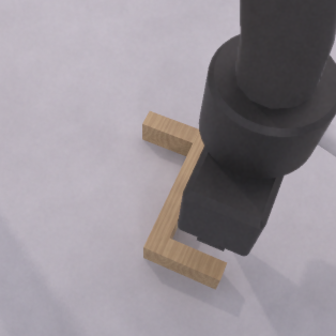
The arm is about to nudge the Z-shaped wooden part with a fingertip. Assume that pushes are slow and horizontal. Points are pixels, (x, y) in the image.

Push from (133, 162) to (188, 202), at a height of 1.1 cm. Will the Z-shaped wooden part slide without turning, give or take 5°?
Yes.

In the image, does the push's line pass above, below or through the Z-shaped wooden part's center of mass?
Through it

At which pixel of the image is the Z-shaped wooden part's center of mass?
(180, 195)
